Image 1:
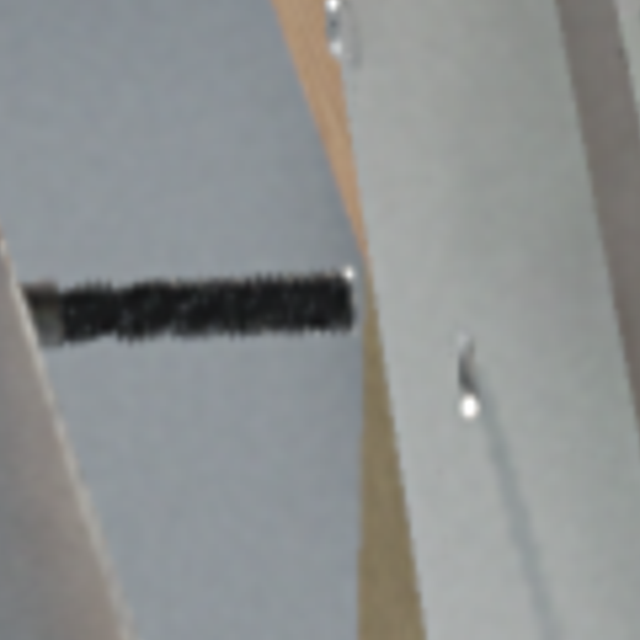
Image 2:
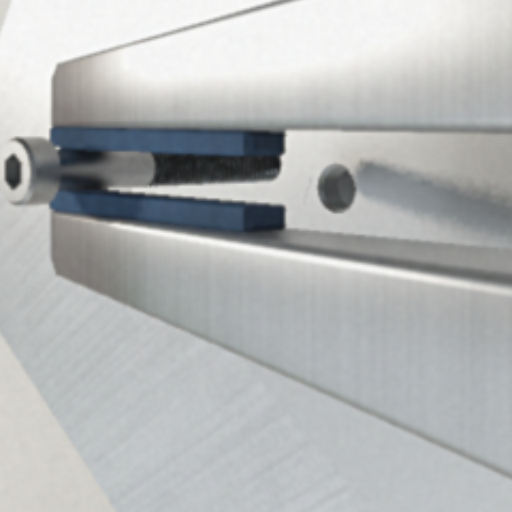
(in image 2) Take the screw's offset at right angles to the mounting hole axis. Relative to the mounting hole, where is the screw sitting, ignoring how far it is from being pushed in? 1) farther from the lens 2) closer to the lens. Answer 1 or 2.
1
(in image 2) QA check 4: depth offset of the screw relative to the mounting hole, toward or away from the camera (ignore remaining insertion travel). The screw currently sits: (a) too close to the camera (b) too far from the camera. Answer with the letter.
b
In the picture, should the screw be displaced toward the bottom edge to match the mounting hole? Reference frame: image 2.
Yes
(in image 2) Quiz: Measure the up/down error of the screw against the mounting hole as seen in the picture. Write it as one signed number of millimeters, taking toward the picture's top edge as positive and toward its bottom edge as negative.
+2.9 mm
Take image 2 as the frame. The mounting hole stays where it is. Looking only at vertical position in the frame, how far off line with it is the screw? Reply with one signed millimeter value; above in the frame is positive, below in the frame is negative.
+2.9 mm
